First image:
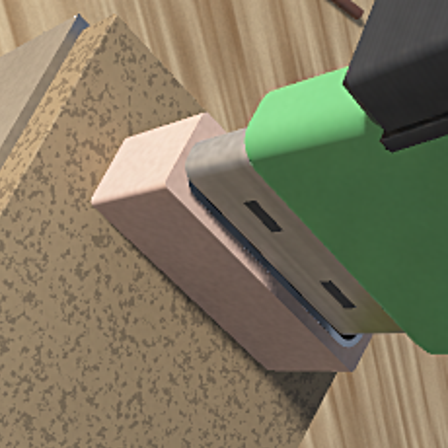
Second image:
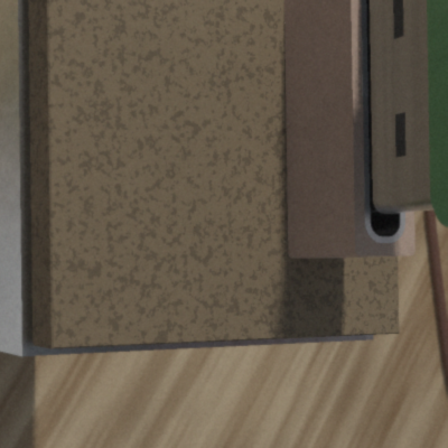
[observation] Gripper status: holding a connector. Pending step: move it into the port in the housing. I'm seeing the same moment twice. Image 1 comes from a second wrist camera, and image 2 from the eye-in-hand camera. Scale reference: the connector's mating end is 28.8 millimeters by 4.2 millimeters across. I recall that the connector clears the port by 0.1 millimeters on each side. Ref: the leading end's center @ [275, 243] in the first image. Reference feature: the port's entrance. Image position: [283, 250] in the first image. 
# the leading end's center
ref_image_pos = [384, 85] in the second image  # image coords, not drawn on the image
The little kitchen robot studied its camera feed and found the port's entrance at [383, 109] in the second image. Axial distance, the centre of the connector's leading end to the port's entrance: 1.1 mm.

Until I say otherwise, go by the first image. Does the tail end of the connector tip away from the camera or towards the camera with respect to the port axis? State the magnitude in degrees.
0°

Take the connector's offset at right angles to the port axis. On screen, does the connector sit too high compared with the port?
Yes

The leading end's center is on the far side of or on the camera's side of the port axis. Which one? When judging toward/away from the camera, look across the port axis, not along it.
camera's side

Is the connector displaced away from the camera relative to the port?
No
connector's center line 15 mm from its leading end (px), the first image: [426, 222]
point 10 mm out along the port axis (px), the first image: [377, 238]
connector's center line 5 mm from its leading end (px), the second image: [422, 74]
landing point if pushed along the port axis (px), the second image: [375, 88]
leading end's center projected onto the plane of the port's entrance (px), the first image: [266, 244]
